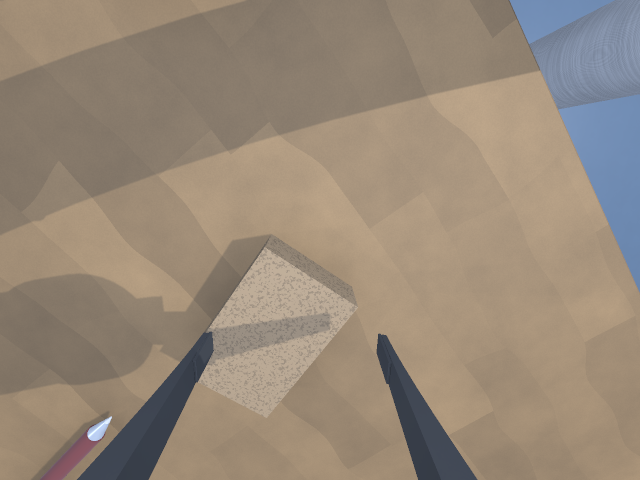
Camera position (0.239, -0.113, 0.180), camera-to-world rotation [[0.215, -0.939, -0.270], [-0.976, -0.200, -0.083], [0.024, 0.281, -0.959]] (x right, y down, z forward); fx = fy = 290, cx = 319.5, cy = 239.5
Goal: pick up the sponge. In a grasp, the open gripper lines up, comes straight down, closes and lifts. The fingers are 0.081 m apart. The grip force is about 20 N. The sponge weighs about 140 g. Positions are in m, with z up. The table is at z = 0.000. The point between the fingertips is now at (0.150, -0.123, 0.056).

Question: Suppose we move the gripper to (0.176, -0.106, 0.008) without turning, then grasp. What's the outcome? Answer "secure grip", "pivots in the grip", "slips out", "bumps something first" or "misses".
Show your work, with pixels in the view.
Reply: Open fingertips: (216, 254) and (345, 256)
Their height above the table: 0.008 m
Way in: clear.
The fingers overlap it by 0.020 m from their tips.
They meet a corner or a slope.
That's too steep for friction to hold.
Answer: slips out
